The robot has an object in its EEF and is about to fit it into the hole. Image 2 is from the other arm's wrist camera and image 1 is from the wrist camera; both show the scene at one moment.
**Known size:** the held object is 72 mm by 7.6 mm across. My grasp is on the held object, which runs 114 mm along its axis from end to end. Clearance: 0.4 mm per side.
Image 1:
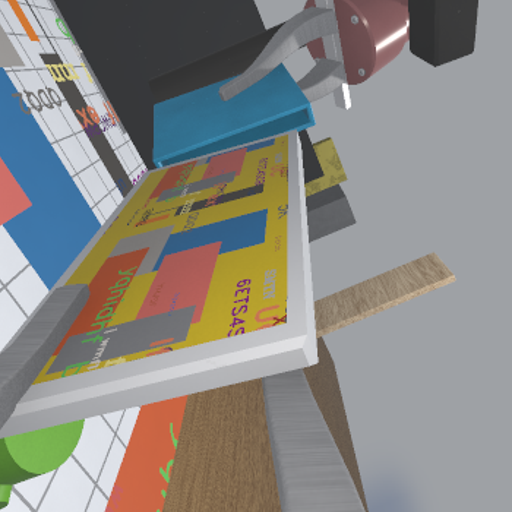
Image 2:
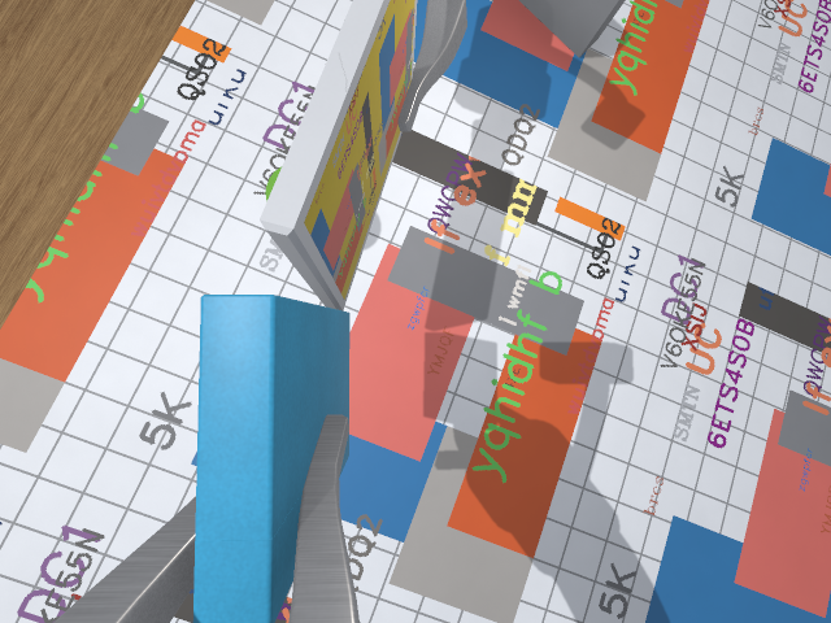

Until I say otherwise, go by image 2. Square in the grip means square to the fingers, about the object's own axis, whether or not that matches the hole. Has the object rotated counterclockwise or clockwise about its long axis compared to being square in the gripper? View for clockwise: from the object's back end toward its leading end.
Counterclockwise

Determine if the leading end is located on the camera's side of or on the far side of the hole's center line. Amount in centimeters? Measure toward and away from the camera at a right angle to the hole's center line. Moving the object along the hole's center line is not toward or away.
Far side, 0.79 cm

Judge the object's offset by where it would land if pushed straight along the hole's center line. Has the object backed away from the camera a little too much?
Yes

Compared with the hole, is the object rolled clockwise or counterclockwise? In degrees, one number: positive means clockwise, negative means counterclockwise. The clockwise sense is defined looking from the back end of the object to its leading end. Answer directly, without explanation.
-1

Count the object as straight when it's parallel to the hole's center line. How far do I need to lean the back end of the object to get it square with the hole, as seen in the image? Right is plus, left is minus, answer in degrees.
-18°

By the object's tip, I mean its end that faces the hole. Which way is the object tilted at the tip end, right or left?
Left

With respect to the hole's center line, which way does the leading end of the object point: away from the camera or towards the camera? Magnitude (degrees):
Towards, 7°

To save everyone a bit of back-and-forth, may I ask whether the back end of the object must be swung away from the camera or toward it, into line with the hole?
Toward

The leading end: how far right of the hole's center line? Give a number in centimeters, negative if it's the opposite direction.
0.25

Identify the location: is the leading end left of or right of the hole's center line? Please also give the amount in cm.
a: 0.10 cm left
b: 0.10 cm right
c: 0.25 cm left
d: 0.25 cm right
d

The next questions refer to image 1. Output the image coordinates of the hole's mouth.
(238, 142)

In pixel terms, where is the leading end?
(223, 156)

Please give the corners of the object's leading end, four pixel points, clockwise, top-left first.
(150, 172), (294, 131), (297, 141), (155, 181)

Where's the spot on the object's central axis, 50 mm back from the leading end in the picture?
(199, 215)

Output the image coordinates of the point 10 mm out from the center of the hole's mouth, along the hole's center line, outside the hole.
(241, 153)

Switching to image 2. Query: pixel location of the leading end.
(313, 284)

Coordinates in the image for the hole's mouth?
(304, 307)

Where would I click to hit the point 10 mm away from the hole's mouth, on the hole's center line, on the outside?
(304, 272)

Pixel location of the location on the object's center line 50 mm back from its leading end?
(360, 154)

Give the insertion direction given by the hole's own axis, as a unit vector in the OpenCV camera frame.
[0.00, 1.00, -0.04]

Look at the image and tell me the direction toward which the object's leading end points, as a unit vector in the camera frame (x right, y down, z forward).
[-0.25, 0.93, -0.25]

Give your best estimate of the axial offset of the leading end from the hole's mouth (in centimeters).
0.77 cm

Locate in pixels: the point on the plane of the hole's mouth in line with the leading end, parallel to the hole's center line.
(313, 308)

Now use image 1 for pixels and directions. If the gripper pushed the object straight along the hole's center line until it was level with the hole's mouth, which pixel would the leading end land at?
(221, 148)
